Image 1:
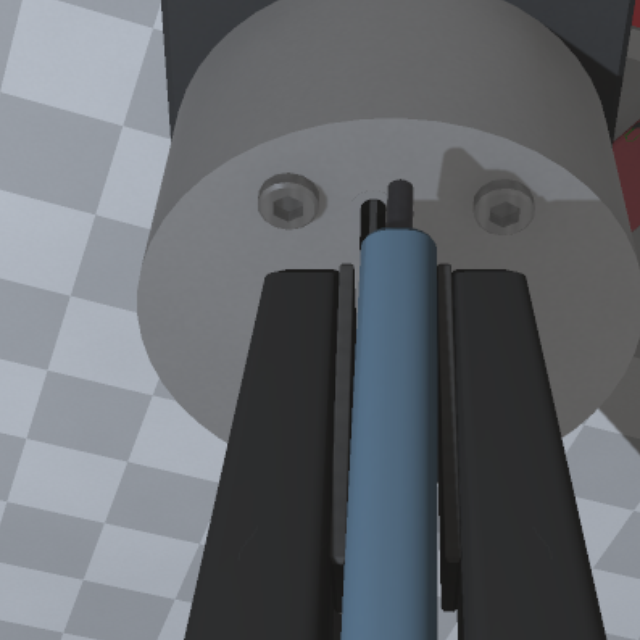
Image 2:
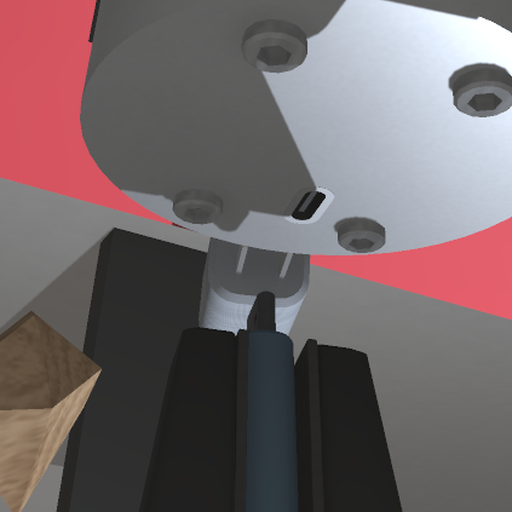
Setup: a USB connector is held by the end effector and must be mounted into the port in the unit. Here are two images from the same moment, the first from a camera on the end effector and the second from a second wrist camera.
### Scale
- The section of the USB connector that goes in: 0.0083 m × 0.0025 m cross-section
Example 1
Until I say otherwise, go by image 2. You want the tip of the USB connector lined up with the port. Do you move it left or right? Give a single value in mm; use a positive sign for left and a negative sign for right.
-5.7
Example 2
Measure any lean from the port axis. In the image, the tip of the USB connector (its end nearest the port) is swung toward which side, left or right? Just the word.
left
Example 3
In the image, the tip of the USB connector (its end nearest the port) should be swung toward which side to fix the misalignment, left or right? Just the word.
right
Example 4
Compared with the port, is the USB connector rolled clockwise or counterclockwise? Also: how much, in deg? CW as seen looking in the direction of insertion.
2° counterclockwise
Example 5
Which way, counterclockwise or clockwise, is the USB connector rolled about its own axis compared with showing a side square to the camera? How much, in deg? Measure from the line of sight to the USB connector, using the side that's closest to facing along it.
14° clockwise
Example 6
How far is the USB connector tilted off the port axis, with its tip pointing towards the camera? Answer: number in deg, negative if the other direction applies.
-10
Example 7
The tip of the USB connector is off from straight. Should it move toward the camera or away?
toward
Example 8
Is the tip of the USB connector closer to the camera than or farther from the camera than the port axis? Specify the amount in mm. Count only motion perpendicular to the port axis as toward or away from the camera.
11.1 mm farther
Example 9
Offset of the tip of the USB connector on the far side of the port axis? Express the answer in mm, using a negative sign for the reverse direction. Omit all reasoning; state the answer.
+11.1
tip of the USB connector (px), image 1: [400, 204]
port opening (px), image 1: [372, 228]
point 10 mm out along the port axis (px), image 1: [371, 292]
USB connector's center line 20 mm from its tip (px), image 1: [396, 383]
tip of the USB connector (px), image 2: [260, 306]
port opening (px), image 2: [308, 205]
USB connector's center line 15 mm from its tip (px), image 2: [261, 406]
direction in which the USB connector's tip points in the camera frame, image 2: [-0.01, -0.75, 0.66]
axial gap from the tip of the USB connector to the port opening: 10.2 mm
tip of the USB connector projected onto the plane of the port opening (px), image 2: [265, 240]
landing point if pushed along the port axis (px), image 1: [400, 141]
